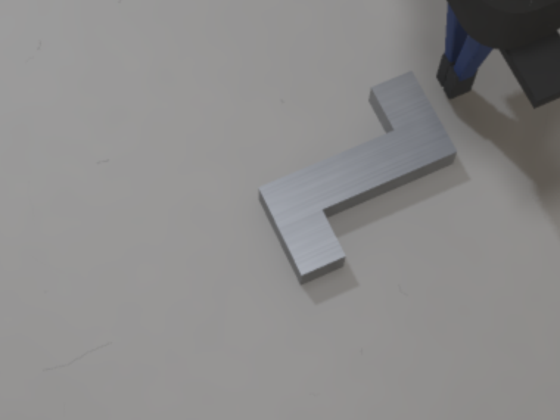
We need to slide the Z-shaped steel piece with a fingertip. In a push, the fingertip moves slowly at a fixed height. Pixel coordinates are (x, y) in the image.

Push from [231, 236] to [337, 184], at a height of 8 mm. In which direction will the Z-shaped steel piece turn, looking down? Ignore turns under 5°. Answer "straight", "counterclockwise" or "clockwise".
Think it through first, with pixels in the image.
In the image, it goes mostly right.
The center of mass is at [357, 175].
The push's line passes through the center of mass.
Pushing right, through the center of mass, slides it with almost no turn.
Answer: straight
